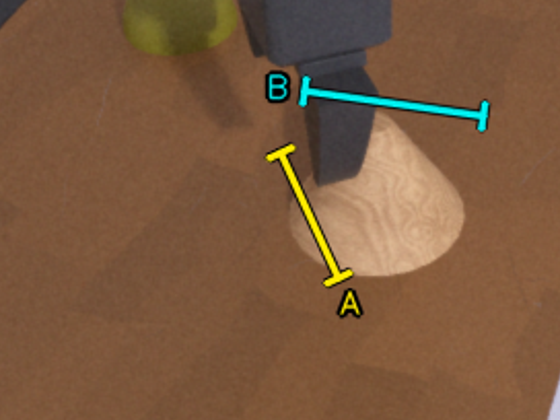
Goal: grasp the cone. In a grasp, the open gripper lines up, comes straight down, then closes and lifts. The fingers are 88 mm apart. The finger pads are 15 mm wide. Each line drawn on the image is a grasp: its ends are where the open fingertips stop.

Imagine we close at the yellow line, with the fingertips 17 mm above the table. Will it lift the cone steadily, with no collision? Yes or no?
No
